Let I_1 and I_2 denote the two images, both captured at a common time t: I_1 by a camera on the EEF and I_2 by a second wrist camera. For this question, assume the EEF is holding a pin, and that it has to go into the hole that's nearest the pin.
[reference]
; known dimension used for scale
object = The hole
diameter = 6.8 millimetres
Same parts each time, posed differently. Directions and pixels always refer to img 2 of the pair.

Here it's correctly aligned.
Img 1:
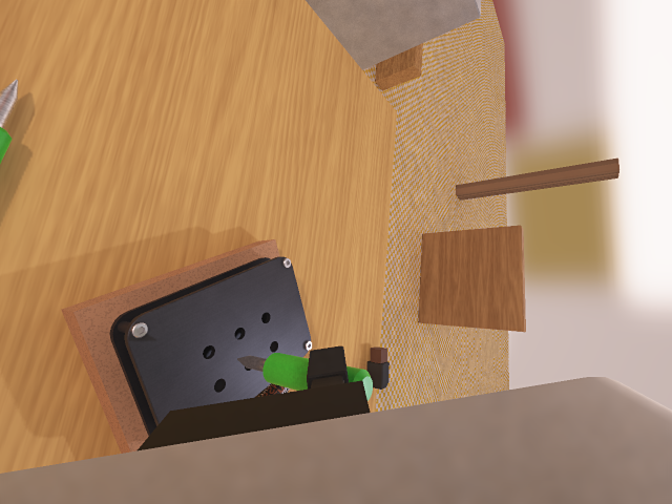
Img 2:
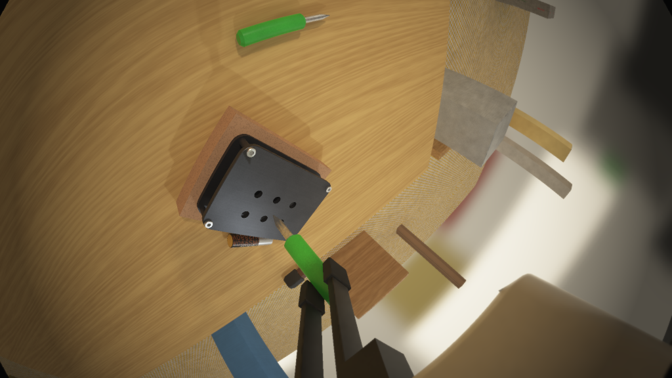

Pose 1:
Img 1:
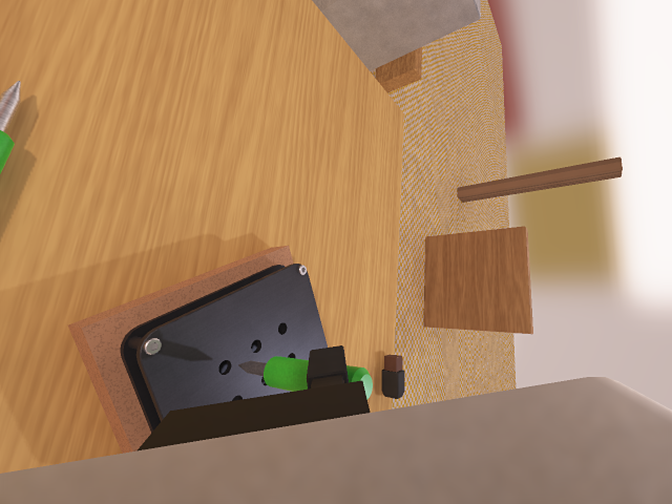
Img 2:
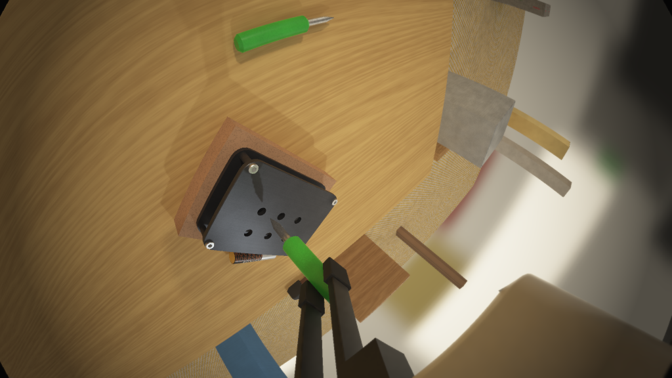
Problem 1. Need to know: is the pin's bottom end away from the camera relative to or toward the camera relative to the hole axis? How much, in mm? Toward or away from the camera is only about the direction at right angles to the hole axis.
Away, 1.6 mm
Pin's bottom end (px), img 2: (270, 218)
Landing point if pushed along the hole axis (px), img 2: (264, 211)

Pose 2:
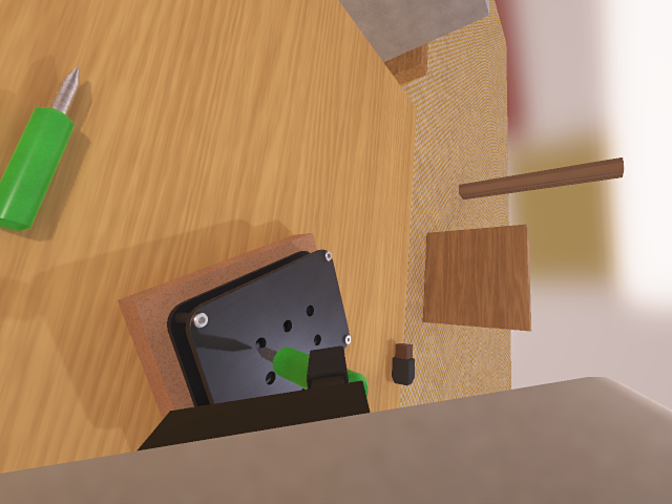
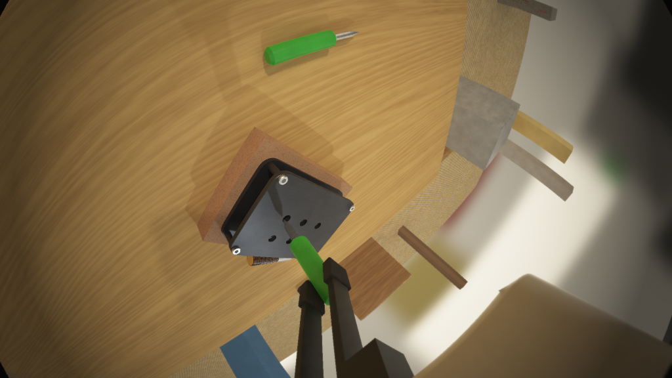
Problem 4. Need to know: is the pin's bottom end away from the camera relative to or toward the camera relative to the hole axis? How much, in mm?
Toward, 3.4 mm
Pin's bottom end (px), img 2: (284, 220)
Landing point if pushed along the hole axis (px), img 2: (282, 218)
